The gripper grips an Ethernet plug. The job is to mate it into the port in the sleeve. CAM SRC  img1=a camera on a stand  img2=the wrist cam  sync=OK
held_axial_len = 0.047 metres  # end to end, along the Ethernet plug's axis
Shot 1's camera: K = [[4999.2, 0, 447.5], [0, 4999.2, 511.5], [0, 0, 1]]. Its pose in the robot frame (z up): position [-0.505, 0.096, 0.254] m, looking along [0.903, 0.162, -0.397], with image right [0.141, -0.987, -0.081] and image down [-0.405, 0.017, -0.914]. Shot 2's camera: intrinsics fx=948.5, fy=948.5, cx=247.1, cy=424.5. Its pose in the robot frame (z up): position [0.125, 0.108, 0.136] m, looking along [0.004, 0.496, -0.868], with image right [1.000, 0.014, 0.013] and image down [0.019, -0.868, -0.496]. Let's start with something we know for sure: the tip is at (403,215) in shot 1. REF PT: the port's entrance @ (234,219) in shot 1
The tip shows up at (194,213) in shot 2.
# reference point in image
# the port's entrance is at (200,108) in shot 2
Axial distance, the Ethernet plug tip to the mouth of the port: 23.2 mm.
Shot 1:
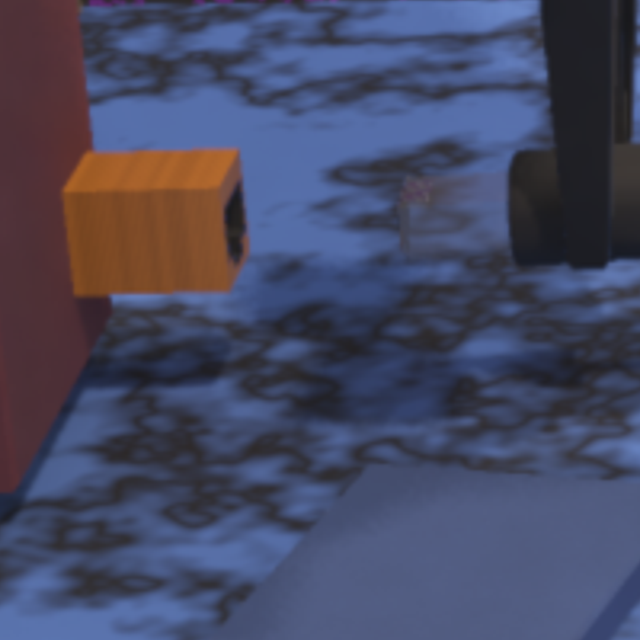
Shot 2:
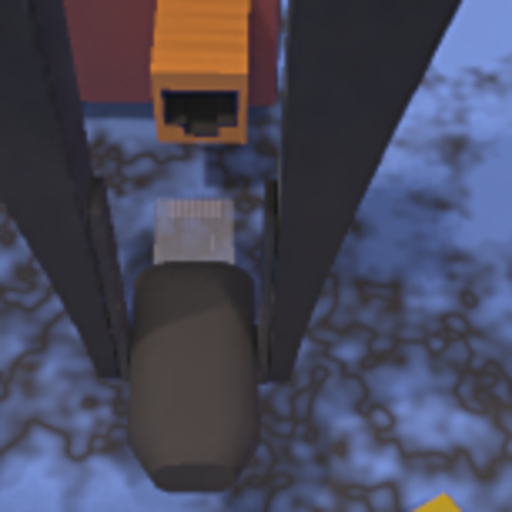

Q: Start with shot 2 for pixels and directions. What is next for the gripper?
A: Tilt the Ethernet plug's back end 2.2° left, pivoting on its tip. Then guide it straight in.
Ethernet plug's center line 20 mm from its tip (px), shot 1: (551,206)
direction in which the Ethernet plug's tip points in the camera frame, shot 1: [-0.99, 0.05, 0.13]
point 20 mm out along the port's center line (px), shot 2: (195,198)
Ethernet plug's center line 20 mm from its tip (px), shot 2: (194,316)
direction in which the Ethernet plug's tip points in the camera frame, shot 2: [-0.03, -0.86, 0.51]
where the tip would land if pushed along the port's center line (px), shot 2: (200,109)
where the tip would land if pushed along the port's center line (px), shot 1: (234,220)
